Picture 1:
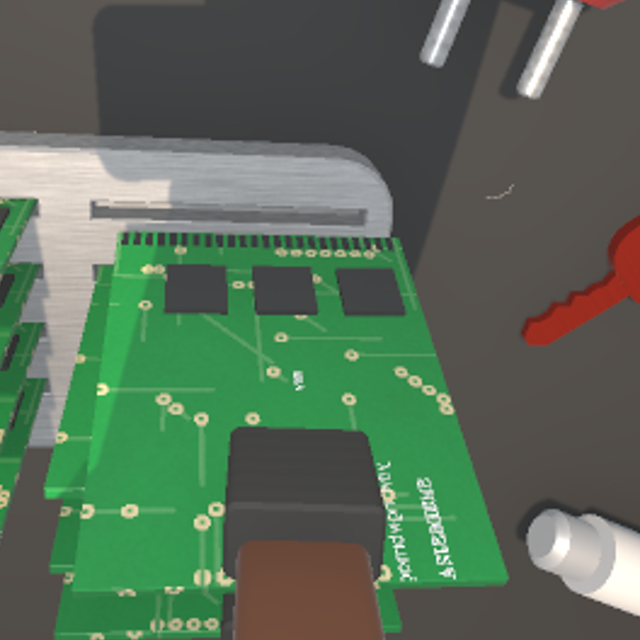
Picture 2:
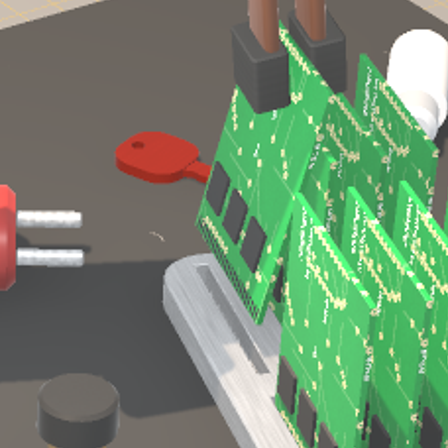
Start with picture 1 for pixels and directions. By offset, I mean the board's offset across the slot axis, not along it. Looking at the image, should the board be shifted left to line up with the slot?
Yes

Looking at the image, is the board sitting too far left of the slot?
No

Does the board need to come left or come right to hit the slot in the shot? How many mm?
Left, 4.9 mm

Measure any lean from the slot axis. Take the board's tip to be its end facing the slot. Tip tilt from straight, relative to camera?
12° toward the camera.
